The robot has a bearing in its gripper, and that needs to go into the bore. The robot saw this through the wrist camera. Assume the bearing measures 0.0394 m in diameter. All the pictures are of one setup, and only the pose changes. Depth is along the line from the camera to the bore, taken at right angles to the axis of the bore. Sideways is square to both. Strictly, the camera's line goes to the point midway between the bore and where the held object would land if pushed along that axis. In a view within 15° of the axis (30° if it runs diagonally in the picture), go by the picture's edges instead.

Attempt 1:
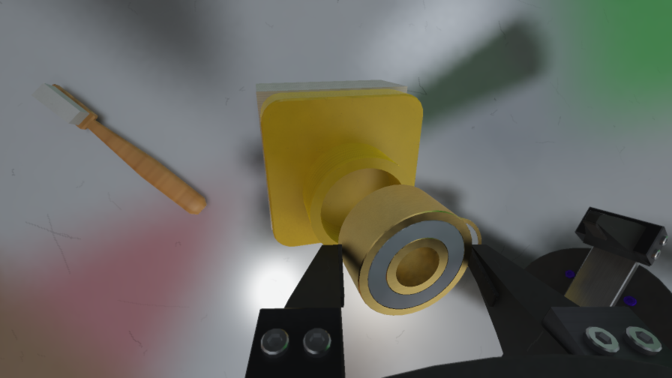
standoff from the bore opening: 27.6 mm

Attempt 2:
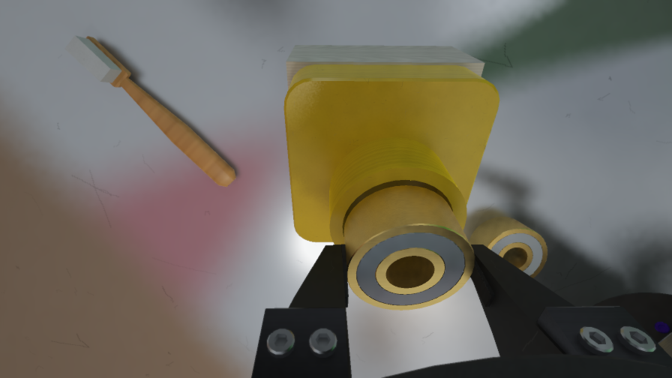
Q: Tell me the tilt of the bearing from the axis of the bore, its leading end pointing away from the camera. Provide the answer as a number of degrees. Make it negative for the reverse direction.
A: 0
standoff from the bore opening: 2.0 mm
